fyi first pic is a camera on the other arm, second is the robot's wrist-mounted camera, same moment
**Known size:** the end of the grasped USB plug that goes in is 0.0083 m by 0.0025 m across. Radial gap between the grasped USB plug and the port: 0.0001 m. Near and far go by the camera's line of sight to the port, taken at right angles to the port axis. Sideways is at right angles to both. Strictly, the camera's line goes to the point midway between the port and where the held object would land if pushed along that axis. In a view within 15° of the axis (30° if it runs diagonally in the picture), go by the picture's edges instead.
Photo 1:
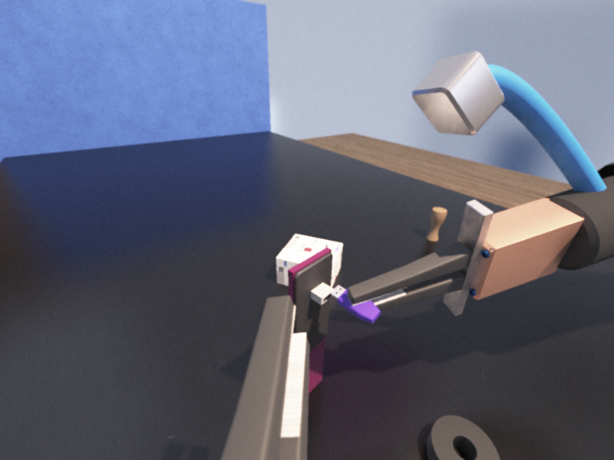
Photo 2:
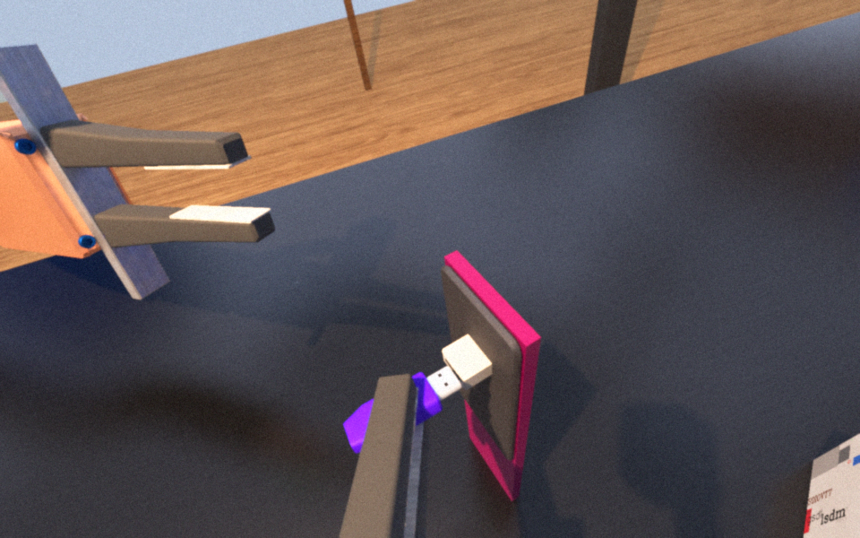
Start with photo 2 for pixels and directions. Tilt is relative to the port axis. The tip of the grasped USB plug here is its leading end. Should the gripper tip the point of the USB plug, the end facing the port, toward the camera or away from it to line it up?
Away from it
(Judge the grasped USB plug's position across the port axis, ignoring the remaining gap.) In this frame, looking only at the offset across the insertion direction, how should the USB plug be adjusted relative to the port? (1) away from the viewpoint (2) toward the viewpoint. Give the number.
1
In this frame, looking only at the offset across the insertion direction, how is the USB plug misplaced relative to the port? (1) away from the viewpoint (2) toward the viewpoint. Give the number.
2
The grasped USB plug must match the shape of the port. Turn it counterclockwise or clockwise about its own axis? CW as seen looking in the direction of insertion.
Clockwise
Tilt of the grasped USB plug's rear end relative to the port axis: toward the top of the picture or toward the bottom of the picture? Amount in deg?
Up, 1°
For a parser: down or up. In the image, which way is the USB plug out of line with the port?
down
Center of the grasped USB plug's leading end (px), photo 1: [334, 289]
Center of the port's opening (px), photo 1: [327, 297]
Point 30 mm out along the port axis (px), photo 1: [368, 322]
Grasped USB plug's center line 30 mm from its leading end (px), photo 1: [375, 316]
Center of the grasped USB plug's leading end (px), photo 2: [454, 376]
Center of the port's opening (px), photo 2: [453, 370]
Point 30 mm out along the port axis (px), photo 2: [357, 428]
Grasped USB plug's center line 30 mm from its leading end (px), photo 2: [352, 436]
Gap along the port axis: 1.6 mm
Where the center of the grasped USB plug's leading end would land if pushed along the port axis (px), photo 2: [460, 373]
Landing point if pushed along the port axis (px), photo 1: [332, 288]
